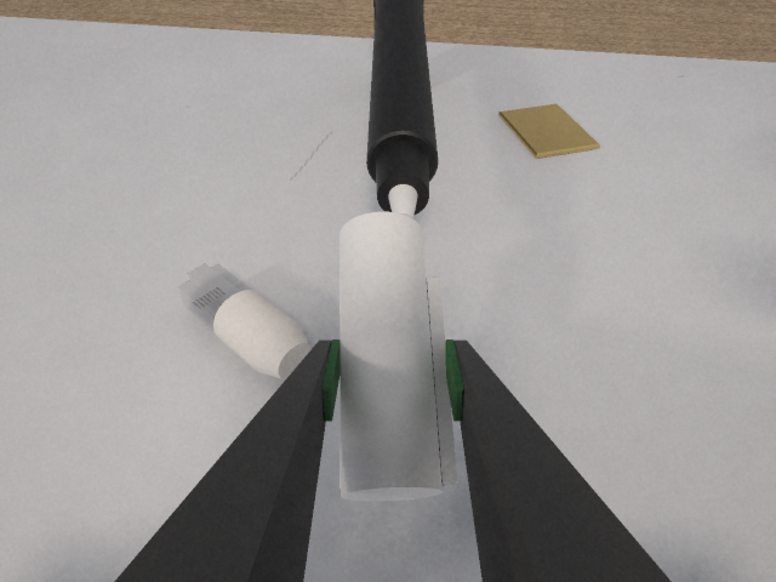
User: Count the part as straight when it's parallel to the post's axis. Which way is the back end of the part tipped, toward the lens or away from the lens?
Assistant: Away from the lens

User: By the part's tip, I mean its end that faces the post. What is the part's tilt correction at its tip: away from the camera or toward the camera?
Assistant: The tip needs 20° away from the camera.

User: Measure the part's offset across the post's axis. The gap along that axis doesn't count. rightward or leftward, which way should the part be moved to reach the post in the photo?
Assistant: rightward

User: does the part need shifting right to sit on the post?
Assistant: yes

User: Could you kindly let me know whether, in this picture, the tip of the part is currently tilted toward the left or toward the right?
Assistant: The tip is tilted toward the left.

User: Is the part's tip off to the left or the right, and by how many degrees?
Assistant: The left, 2°
